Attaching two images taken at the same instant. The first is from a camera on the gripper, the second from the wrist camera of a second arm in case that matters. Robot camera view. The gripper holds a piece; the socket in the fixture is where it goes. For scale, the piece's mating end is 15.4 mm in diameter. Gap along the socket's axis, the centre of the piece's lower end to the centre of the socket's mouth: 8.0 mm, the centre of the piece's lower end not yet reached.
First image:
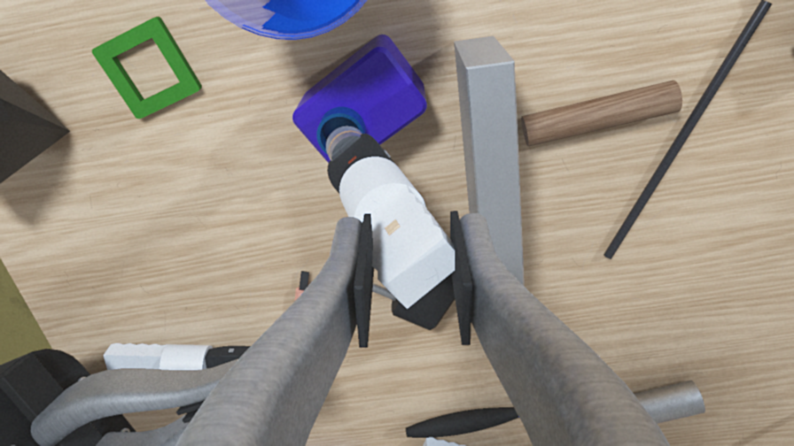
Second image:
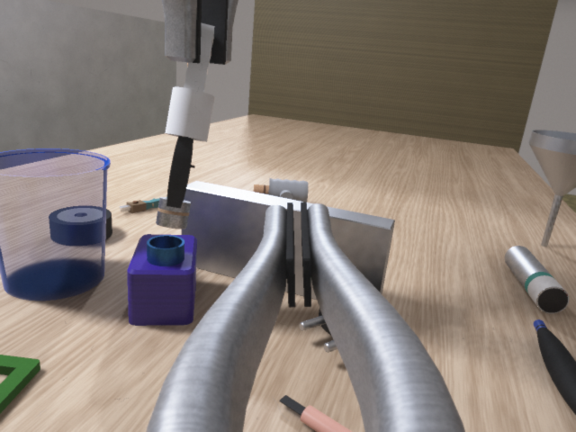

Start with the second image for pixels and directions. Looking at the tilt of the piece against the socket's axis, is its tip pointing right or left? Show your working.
Tip at [171, 226]
50 mm back along its center line: [188, 127]
If it were straight, that would be at [171, 126]
The difference has a component of 16.9 px right
At about 2.13 px/mm, that's 16.9 / 2.13 = 7.9 mm
Its back end leans asin(7.9 / 50) = 9° that way, so its tip points left
Final answer: Left
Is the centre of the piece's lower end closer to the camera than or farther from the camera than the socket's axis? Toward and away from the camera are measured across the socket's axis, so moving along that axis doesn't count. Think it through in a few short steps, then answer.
The second image: tip at [171, 226], socket at [165, 241]
The first image: tip at [346, 145], socket at [340, 136]
Let g be the gap along the axis, d the offset away from the second image's camera, and s the offset to the right in the second image
s ≈ 2.5 mm
In the second image it looks 8.0 mm out along the axis: 0.92 g + 0.4 d = 8.0
In the first image it looks 2.6 mm out along the axis: 0.34 g - 0.82 d + 0.47 s = 2.6
Solving: g = 8.0 mm, d = 1.6 mm
Final answer: Farther
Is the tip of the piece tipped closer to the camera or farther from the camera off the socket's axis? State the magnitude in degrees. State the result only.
13 degrees closer
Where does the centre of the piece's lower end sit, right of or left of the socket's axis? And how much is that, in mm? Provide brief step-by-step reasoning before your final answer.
Tip at [171, 226], socket at [165, 241]
Gap along the axis ≈ 8.0 mm
Pushed straight in, it lands at [171, 240]
Its miss has a component of 5.2 px right
Scale that way ≈ 2.03 px/mm
Offset = 5.2 / 2.03 = 2.6 mm
Final answer: 2.6 mm right
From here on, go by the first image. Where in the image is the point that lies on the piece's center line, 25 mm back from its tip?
[359, 167]
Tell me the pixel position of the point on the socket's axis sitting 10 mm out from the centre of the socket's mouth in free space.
[337, 145]
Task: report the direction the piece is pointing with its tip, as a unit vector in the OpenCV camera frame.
[-0.26, -0.42, 0.87]
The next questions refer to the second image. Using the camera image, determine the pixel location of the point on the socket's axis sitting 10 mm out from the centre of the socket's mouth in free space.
[165, 223]
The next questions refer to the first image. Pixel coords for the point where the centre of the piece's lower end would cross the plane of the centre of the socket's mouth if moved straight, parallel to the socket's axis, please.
[347, 138]
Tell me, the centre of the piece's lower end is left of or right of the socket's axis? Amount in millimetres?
3.0 mm right
